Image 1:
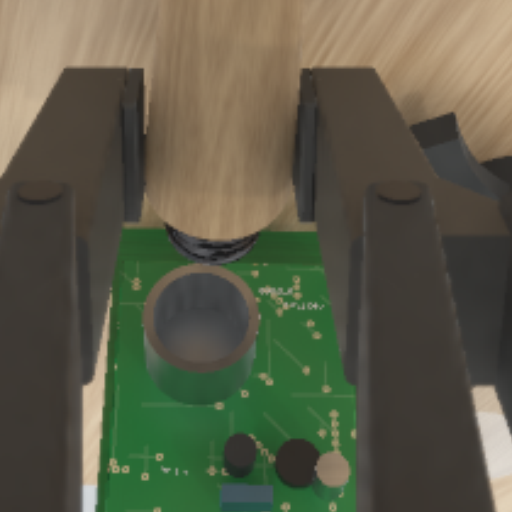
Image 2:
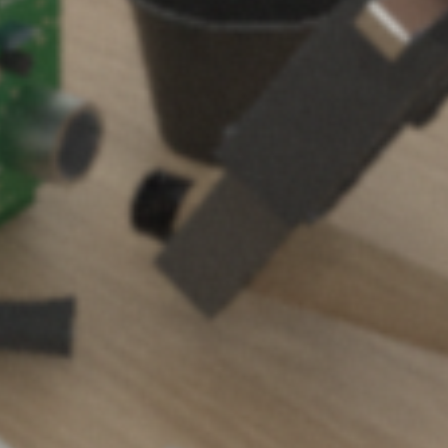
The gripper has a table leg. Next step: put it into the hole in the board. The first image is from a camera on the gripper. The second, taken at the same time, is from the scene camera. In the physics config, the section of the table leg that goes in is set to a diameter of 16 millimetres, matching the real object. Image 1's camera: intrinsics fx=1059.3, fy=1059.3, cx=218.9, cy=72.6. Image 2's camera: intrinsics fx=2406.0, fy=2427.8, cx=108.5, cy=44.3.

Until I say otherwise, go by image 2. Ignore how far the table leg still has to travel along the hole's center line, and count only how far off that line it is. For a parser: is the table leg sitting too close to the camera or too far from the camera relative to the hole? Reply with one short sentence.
It is too far from the camera.
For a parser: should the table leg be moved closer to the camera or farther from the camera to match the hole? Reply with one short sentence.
It should be moved closer to the camera.
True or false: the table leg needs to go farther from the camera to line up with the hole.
False
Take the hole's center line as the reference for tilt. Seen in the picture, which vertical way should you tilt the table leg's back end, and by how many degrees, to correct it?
Up, 2°
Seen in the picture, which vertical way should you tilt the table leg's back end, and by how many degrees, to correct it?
Up, 2°
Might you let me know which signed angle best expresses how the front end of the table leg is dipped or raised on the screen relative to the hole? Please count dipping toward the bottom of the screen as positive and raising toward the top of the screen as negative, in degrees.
-2°
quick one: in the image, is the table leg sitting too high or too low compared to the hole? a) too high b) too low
b
